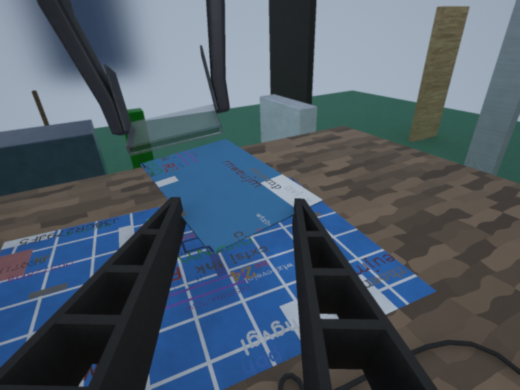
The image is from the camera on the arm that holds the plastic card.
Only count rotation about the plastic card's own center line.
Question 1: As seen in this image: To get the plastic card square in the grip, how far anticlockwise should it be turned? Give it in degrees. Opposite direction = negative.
-2

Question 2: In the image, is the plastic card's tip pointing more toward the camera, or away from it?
Away

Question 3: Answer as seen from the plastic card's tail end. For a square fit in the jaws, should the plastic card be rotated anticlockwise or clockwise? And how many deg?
Clockwise, 2 degrees
